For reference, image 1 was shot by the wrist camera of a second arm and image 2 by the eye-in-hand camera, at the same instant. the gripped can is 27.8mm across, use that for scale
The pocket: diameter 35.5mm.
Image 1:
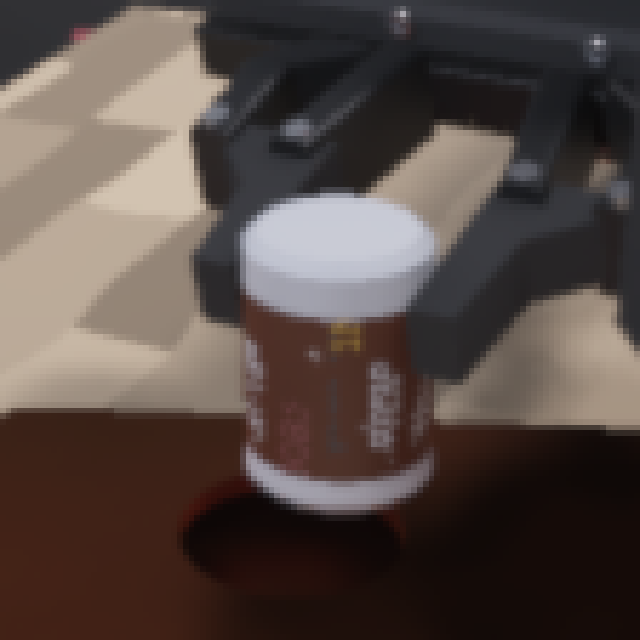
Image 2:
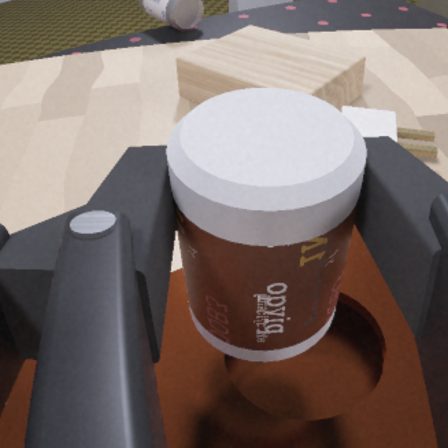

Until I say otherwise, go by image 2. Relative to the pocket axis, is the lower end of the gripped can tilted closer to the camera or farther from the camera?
Farther

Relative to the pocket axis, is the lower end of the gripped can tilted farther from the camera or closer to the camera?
Farther

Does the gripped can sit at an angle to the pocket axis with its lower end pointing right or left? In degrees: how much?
Left, 1 deg

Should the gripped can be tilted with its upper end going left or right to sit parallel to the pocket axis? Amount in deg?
Left, 1 deg

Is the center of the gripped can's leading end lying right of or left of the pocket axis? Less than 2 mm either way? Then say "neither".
Left

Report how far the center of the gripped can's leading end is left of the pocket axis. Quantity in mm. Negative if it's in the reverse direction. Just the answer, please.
9.4
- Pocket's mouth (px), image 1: [290, 530]
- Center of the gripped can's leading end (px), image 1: [338, 470]
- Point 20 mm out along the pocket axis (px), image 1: [289, 420]
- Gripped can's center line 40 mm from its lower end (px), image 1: [338, 228]
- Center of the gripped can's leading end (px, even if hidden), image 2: [262, 304]
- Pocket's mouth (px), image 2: [305, 346]
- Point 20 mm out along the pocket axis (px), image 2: [312, 289]
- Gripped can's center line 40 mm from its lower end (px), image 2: [267, 130]
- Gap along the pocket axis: 14.9 mm
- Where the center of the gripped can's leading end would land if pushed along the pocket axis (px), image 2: [262, 344]
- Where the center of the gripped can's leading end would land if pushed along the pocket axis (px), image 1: [338, 553]
